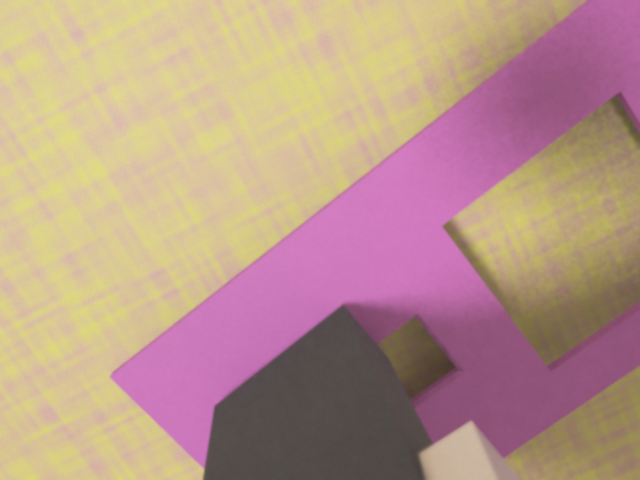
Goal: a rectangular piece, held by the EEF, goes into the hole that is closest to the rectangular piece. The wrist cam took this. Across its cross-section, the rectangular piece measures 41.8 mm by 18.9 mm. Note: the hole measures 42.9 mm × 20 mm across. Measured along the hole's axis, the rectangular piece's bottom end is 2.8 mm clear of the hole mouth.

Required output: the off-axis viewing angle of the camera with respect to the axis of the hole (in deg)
32°
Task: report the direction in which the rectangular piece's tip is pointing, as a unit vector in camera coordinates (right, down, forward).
[-0.10, -0.22, 0.97]
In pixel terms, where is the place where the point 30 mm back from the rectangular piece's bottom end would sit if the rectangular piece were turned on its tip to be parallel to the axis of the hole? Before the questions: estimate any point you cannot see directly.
[305, 456]
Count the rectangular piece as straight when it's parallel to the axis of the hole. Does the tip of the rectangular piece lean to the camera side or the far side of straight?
It leans to the far side, by 2°.
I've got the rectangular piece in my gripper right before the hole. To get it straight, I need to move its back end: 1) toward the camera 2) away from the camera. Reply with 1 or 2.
2
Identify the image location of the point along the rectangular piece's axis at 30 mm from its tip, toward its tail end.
[312, 449]
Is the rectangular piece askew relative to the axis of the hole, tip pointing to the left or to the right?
Left
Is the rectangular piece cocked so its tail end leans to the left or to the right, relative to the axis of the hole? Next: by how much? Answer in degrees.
Right, 3°
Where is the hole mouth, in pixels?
[372, 392]
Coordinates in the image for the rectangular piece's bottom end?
[301, 381]
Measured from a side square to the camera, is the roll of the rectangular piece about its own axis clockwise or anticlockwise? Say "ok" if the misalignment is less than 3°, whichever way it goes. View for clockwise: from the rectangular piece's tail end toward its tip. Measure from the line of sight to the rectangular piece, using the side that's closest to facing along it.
Anticlockwise
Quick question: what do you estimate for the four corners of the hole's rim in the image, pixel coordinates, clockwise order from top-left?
[286, 413], [416, 317], [459, 371], [332, 462]
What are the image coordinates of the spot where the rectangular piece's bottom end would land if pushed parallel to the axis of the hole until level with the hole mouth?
[301, 375]
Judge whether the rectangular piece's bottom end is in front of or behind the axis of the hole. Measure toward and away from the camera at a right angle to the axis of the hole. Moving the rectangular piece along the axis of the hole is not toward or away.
In front
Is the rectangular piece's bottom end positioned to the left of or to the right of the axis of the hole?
Left
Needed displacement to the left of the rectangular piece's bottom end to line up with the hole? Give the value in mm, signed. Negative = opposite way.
-17.8
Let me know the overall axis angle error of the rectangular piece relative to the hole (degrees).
4°
